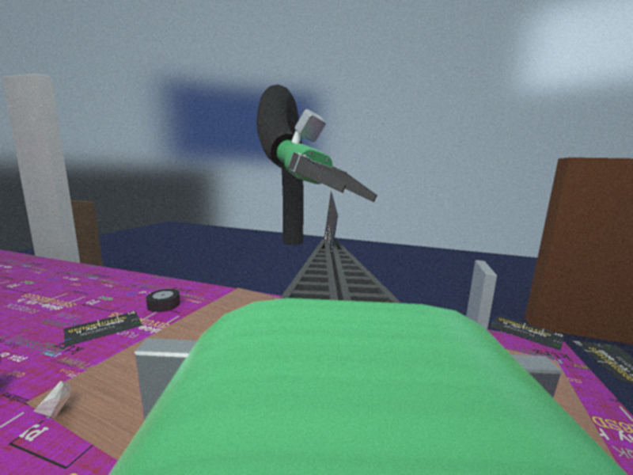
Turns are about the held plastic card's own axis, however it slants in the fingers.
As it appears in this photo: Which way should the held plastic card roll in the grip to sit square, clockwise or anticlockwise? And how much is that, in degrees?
Anticlockwise, 5 degrees

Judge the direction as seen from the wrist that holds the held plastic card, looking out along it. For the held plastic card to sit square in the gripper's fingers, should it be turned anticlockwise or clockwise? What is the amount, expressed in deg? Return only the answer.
Anticlockwise, 5 degrees
